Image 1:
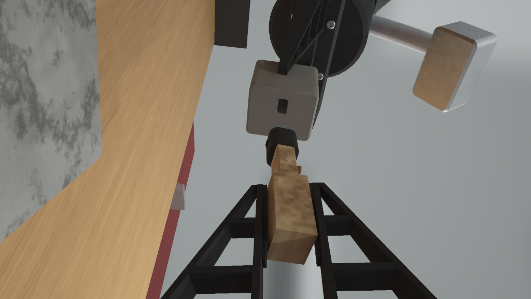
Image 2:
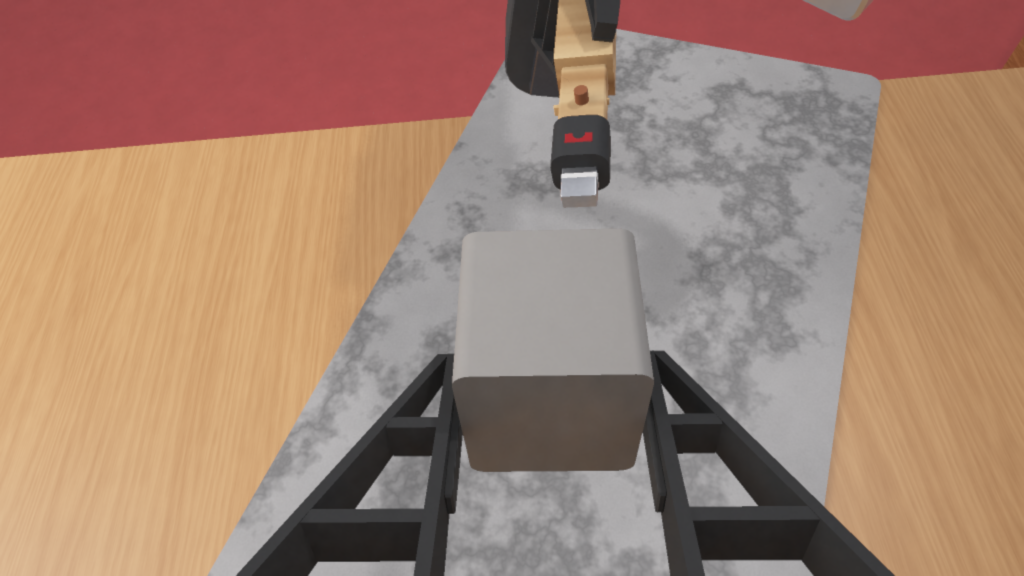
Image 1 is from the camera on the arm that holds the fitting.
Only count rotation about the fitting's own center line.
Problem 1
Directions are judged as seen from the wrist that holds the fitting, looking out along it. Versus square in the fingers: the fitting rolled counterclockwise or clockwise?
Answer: Clockwise
